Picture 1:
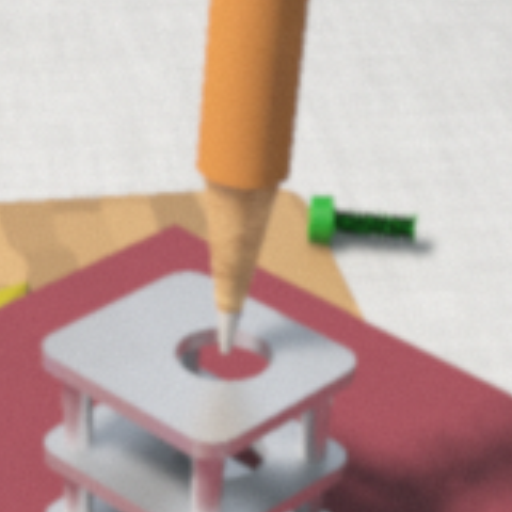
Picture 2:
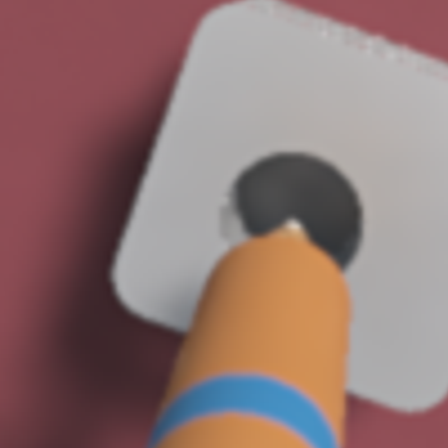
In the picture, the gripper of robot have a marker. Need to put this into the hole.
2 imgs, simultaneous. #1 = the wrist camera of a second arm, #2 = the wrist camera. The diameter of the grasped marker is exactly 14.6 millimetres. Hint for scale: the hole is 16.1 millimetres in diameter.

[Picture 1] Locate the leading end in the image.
x=225, y=351
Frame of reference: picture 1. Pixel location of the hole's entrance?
x=224, y=354
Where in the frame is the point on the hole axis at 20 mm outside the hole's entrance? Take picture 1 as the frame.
x=229, y=245
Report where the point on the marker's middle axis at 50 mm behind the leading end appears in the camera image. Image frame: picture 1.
x=254, y=49
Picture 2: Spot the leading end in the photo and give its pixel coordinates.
x=292, y=228
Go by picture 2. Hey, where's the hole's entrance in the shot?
x=292, y=223
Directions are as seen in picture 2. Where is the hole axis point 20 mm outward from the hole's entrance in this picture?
x=282, y=251
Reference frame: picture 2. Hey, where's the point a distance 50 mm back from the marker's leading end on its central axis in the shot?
x=262, y=372
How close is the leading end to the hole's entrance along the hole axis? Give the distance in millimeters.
0.2 mm
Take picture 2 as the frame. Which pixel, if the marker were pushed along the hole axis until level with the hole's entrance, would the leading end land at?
x=292, y=227
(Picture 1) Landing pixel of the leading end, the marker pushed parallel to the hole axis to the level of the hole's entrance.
x=225, y=352
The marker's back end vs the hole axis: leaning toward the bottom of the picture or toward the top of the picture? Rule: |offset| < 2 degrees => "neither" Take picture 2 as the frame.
Down
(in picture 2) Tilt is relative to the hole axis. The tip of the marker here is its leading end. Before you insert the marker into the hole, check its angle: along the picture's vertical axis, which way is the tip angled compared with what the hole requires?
Up
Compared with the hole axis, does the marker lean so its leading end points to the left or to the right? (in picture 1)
Left
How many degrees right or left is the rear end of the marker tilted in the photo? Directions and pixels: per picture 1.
2° right.
